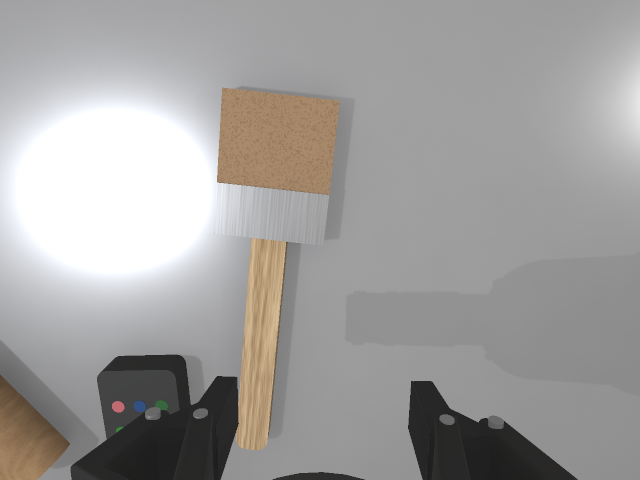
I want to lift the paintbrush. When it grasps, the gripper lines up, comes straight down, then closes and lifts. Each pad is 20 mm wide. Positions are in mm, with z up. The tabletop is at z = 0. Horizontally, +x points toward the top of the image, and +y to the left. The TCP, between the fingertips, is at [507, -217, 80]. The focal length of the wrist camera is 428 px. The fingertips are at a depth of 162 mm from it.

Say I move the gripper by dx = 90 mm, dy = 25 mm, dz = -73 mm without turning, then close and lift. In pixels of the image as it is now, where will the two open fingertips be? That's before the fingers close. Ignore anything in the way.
[211, 156] and [341, 158]

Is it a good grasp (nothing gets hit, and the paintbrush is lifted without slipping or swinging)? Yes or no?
Yes
